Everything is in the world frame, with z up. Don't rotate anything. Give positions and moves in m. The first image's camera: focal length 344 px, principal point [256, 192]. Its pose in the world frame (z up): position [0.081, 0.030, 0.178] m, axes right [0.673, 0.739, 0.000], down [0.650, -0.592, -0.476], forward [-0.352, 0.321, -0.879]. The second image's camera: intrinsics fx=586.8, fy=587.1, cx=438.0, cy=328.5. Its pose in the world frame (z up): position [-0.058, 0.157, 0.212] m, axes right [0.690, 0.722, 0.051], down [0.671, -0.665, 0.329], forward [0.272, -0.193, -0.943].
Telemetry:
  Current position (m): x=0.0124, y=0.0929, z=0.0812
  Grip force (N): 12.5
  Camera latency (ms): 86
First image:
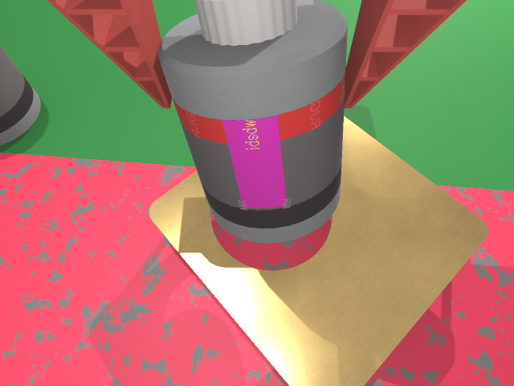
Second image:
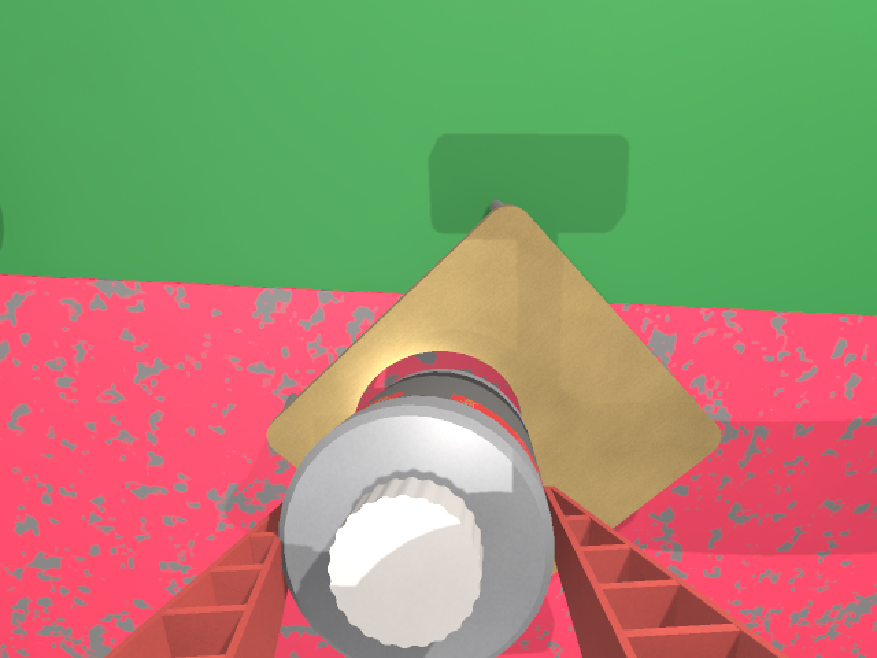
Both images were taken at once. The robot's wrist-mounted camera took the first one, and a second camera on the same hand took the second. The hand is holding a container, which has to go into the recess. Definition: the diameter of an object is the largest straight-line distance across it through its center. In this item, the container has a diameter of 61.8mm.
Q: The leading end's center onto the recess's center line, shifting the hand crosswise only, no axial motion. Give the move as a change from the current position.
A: x=-0.0004, y=-0.0004, z=0.0000
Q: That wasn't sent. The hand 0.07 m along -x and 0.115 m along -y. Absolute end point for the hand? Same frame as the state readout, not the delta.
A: x=-0.0576, y=-0.0221, z=0.0812
